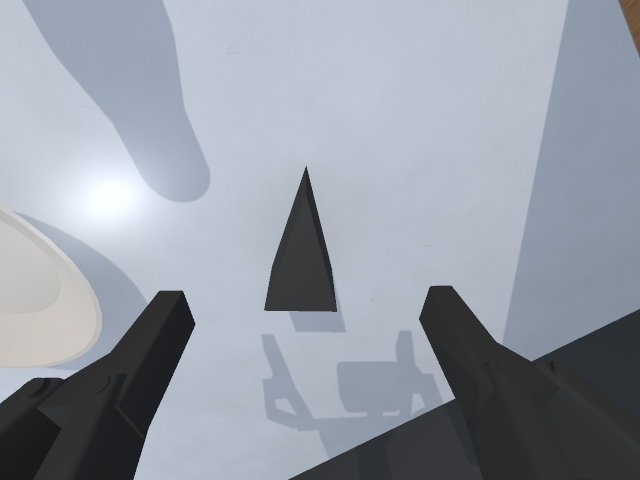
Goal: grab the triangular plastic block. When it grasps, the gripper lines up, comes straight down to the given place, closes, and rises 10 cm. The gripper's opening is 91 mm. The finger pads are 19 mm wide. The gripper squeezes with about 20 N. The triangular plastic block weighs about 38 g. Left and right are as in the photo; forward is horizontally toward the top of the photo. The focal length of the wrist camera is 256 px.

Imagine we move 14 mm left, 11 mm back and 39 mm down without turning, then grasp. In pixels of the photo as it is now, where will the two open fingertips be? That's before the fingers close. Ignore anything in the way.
(197, 267) and (367, 265)

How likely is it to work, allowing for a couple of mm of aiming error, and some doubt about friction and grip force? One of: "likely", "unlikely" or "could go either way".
likely

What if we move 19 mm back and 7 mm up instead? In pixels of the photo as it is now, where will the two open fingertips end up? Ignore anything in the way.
(196, 354) and (419, 348)

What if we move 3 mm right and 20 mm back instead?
(210, 340) and (421, 335)

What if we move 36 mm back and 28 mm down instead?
(227, 314) and (391, 310)

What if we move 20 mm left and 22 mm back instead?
(156, 346) and (368, 340)

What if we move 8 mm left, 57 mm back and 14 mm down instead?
(213, 361) and (377, 356)

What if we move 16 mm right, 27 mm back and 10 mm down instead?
(247, 330) and (436, 326)
